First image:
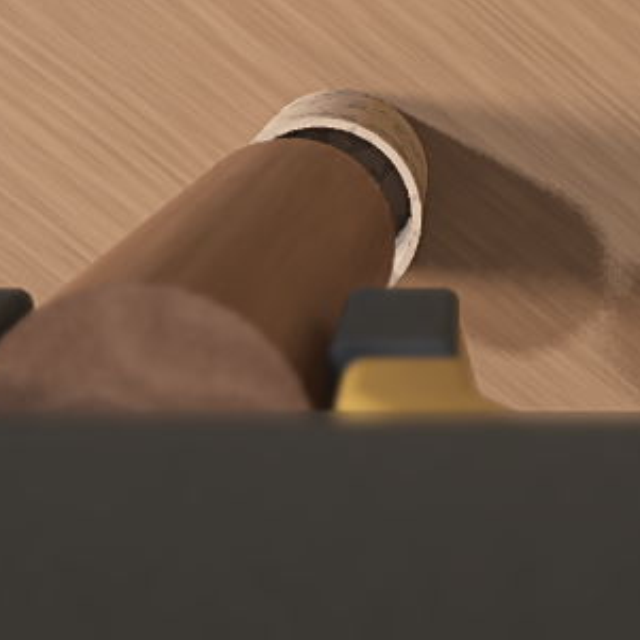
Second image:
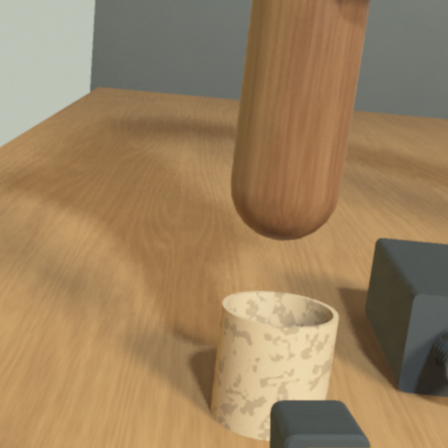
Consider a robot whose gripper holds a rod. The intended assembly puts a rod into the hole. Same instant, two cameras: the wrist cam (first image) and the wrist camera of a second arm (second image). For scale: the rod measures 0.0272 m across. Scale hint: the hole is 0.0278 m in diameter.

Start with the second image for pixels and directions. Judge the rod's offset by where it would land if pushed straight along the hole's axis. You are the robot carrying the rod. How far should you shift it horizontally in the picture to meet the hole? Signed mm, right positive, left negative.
+2.9 mm
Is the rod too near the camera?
Yes
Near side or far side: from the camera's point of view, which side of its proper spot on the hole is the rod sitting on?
Near side
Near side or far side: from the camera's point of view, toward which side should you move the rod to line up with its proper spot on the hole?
Far side
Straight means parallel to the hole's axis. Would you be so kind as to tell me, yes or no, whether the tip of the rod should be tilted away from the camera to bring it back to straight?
No
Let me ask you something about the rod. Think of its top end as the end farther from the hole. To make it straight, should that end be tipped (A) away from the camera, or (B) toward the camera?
A
